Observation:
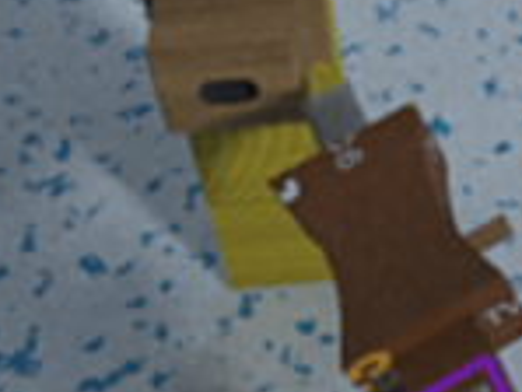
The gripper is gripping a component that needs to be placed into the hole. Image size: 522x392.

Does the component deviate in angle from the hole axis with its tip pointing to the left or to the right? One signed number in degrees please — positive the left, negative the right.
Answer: 19
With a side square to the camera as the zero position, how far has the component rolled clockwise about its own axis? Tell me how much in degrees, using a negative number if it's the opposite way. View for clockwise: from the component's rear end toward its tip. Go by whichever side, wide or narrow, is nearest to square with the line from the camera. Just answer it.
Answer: -5
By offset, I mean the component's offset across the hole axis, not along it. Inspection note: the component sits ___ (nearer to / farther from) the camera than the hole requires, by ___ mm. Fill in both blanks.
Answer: Nearer to, 2.2 mm
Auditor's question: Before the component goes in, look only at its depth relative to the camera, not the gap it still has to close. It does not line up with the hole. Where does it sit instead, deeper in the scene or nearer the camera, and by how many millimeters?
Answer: Nearer the camera, 2.2 mm
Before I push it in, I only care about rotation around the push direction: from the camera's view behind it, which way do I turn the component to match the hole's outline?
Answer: Clockwise
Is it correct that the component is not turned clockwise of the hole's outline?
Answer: Yes
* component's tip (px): (327, 100)
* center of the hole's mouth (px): (228, 91)
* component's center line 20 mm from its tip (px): (394, 246)
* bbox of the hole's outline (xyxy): [197, 78, 259, 105]
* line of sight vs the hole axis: 47 degrees
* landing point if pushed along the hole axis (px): (328, 81)
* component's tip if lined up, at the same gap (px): (226, 111)
